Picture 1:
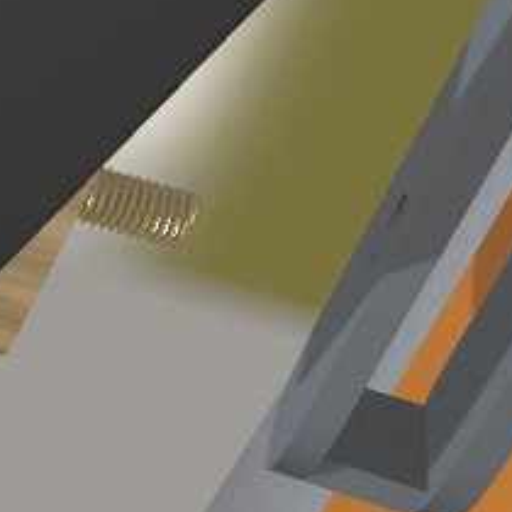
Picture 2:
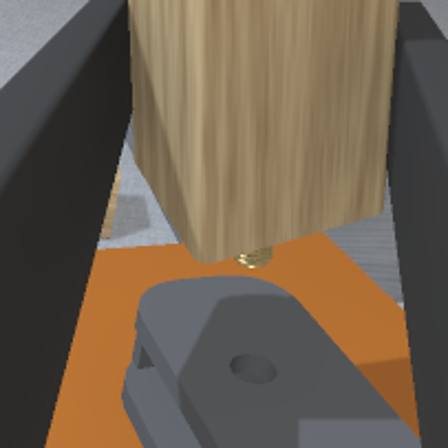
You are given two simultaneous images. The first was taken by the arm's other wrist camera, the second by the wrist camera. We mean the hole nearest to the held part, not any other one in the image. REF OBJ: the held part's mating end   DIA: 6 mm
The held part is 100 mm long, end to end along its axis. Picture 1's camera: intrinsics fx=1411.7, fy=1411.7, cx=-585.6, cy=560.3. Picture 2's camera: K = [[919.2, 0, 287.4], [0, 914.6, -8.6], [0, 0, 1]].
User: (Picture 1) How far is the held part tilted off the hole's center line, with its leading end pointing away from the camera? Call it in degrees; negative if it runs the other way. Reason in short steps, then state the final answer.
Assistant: If it were straight, the held part would be seen about 89° from end-on
It's seen about 75° from end-on
Its back end leans 89 - 75 = 14° nearer to the camera, so its leading end points further from the camera
Final answer: +14
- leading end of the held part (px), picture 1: (187, 221)
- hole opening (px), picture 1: (388, 230)
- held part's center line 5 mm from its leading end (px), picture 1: (138, 208)
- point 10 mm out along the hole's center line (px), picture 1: (279, 201)
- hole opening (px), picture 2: (253, 368)
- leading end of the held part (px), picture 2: (253, 256)
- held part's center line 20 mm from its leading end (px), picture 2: (255, 143)
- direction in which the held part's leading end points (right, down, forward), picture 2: [-0.03, 0.92, 0.38]
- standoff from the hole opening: 17.1 mm
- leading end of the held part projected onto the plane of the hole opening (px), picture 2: (232, 355)
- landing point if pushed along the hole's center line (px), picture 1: (367, 272)

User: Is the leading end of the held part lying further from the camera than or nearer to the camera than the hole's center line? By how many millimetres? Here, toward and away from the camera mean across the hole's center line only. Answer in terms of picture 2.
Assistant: further, 2.2 mm
